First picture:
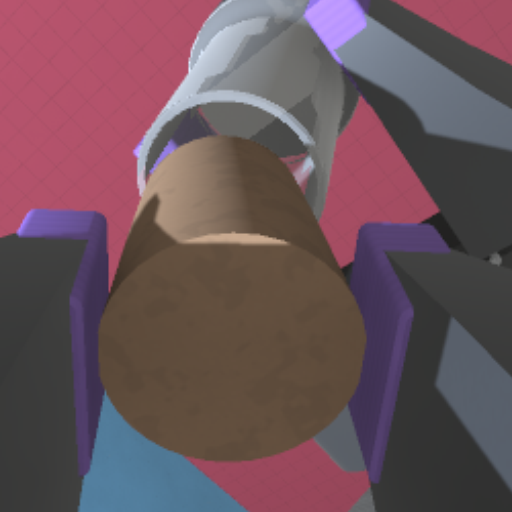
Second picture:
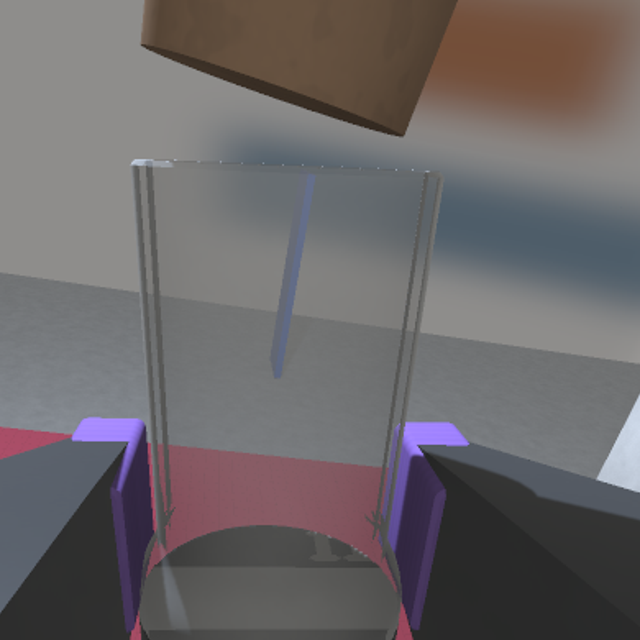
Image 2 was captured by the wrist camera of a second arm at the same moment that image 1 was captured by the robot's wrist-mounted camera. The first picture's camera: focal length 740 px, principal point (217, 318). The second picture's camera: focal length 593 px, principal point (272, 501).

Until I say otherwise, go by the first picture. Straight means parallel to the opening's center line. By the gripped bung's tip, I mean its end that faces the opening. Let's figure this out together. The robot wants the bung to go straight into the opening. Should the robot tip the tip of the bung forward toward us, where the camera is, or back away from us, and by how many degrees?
Forward toward us, 11 degrees.

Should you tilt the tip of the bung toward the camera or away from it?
toward

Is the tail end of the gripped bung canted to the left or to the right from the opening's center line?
Right

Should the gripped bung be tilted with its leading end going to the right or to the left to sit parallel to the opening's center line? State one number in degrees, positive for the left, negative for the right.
-9

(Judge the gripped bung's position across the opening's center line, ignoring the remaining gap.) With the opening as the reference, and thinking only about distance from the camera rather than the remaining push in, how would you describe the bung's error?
Further from the camera than the target

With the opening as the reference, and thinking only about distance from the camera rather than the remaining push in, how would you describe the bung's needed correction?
Closer to the camera
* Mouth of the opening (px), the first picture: (229, 186)
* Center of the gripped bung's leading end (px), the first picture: (221, 215)
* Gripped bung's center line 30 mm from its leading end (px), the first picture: (229, 321)
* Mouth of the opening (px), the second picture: (287, 165)
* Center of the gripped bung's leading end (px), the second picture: (276, 93)
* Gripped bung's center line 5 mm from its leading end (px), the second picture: (293, 21)
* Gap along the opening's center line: 5 mm
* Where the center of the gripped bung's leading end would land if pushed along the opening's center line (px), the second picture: (274, 164)
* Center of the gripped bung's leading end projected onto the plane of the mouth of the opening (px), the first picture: (228, 198)

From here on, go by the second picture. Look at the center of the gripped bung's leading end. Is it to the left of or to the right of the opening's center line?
Left

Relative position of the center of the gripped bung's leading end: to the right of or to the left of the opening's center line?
Left
